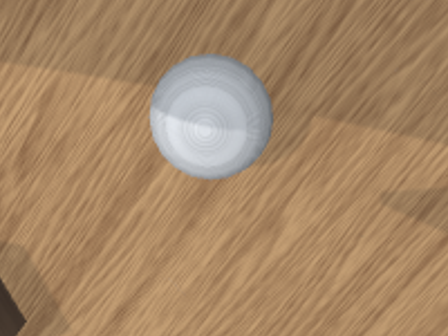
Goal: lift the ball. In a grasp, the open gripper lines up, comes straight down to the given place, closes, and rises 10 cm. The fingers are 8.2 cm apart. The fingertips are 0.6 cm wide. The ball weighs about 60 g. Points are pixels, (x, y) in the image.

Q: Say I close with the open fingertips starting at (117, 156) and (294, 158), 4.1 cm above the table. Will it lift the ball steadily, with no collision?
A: No
